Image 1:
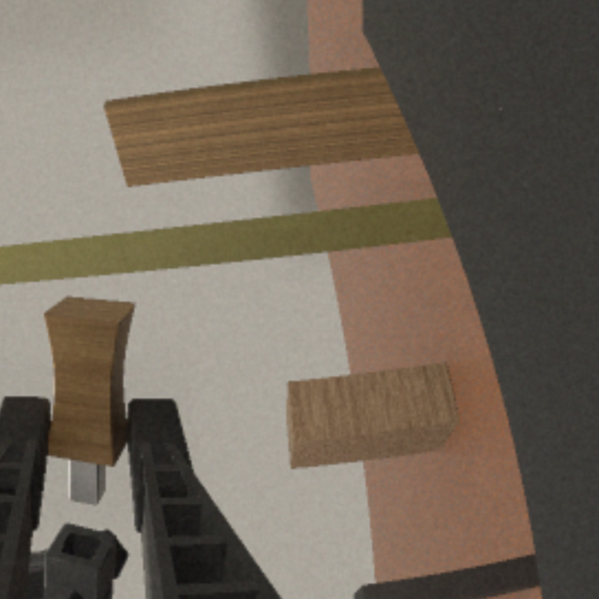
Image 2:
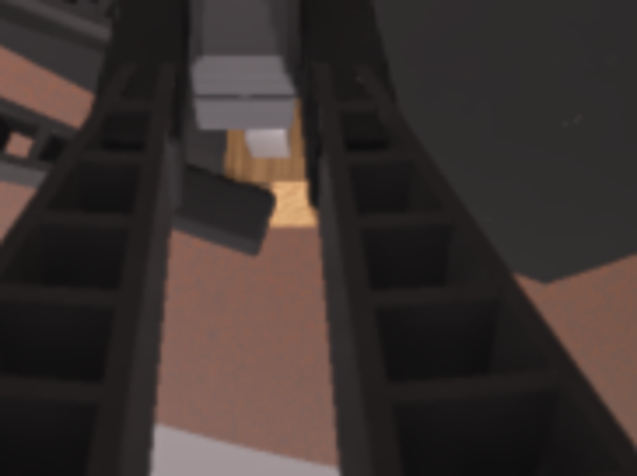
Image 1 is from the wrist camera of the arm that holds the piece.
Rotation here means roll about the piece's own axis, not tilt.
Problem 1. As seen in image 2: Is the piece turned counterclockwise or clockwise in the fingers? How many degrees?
counterclockwise, 17°

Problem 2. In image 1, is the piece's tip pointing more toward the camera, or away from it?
away
